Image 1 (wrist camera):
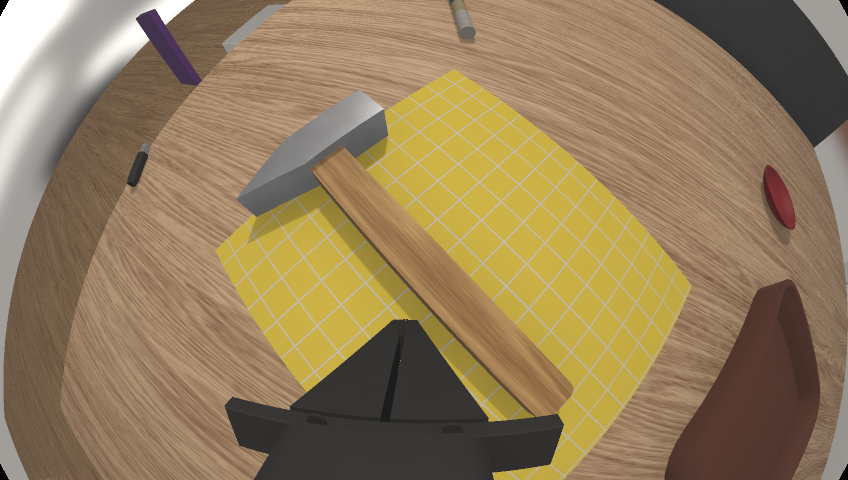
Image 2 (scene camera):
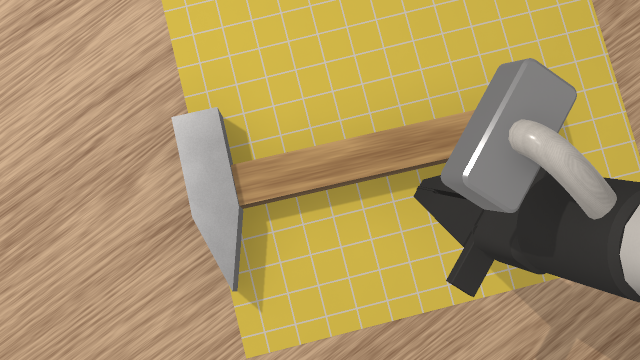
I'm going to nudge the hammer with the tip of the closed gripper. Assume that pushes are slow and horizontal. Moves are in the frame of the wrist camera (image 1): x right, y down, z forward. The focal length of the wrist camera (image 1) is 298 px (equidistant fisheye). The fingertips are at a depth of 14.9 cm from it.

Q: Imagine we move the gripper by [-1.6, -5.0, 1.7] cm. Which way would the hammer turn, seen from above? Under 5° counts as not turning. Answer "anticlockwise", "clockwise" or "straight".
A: anticlockwise

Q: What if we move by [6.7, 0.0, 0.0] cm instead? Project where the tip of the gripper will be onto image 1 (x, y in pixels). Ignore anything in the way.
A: [531, 326]
